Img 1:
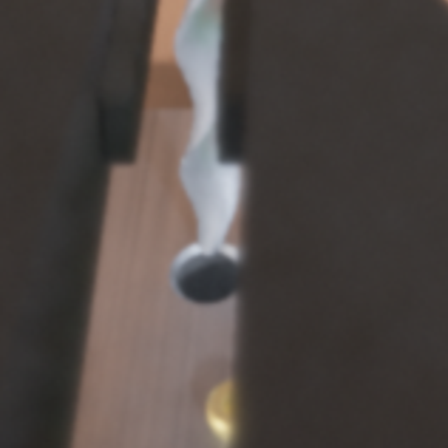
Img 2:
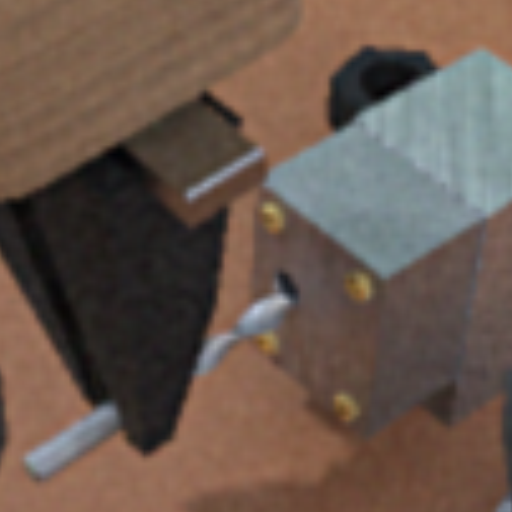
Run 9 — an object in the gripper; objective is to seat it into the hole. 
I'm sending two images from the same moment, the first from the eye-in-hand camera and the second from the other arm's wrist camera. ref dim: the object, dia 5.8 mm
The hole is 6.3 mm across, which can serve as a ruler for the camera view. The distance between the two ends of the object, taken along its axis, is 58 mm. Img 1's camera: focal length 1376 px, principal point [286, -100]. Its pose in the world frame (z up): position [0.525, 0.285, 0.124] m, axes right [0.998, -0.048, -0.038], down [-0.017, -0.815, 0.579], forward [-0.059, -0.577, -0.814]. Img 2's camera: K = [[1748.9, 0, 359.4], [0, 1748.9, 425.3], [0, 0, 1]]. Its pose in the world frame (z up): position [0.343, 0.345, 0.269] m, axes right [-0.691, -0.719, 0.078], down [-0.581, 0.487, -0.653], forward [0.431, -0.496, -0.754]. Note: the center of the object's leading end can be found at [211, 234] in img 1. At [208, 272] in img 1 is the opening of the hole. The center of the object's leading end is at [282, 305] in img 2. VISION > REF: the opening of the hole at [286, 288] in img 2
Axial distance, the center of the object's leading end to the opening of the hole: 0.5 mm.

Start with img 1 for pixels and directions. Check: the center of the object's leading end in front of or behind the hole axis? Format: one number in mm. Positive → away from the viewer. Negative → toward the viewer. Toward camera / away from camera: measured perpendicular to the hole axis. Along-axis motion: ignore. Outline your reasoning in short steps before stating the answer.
Img 1: leading end at [211, 234], hole at [208, 272]
Img 2: leading end at [282, 305], hole at [286, 288]
Let g be the gap along the axis, d the offset away from img 1's camera, and s the offset to the right in img 1
s ≈ 0.8 mm
In img 1 it looks 3.5 mm out along the axis: 0.64 g + 0.77 d = 3.5
In img 2 it looks 2.4 mm across the axis (down is positive): 0.72 d - 0.7 s = 2.4
Solving: g = 0.5 mm, d = 4.1 mm
=> +4.1
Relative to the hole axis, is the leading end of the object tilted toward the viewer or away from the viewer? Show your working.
Leading end at [211, 234]
20 mm back along its center line: [206, 68]
If it were straight, that would be at [194, 84]
The difference has a component of 16.3 px away from the viewer
At about 7.47 px/mm, that's 16.3 / 7.47 = 2.2 mm
Its back end leans asin(2.2 / 20) = 6° that way, so its leading end points toward the viewer
=> toward
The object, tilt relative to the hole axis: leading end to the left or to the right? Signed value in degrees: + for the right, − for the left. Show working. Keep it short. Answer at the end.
Leading end at [211, 234]
20 mm back along its center line: [206, 68]
If it were straight, that would be at [194, 84]
The difference has a component of 14.0 px to the right
At about 11.08 px/mm, that's 14.0 / 11.08 = 1.3 mm
Its back end leans asin(1.3 / 20) = 4° that way, so its leading end points to the left
=> -4
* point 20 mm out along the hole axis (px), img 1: [189, 122]
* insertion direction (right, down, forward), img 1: [0.05, 0.81, 0.58]
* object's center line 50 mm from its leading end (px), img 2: [67, 448]
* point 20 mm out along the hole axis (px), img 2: [204, 337]
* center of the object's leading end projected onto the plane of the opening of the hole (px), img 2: [284, 304]
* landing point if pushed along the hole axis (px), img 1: [212, 238]
